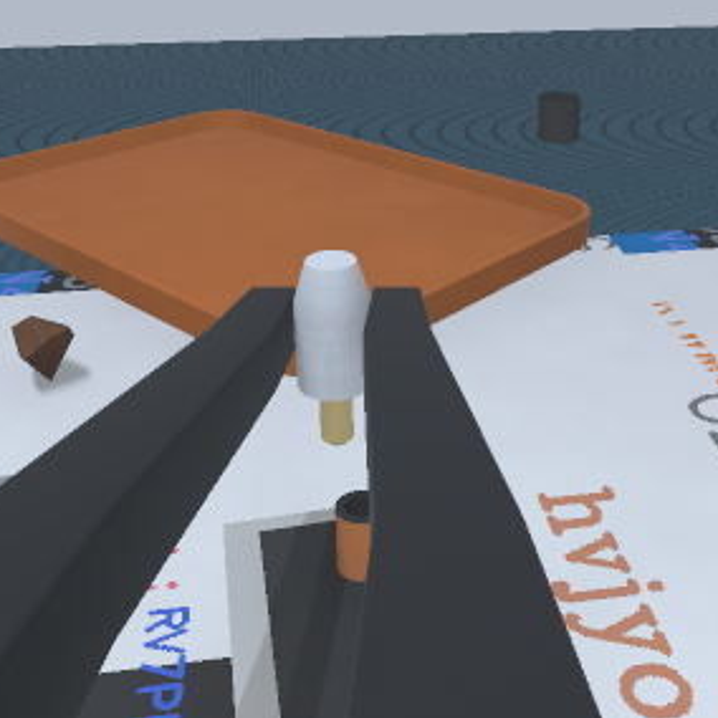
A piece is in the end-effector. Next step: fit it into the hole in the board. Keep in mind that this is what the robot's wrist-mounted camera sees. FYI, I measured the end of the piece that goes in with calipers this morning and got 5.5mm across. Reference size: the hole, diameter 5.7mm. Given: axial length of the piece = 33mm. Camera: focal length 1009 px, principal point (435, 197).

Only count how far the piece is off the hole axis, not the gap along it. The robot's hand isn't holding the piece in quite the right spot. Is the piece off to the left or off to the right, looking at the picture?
It's off to the left.
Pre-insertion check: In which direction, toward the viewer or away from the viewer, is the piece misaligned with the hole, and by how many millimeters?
Away from the viewer, 1 mm
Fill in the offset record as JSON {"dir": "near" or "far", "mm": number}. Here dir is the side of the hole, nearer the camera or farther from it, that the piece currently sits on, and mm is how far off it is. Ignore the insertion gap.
{"dir": "far", "mm": 1}
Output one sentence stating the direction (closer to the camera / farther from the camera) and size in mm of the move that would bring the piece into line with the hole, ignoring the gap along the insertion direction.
Move it 1 mm closer to the camera.
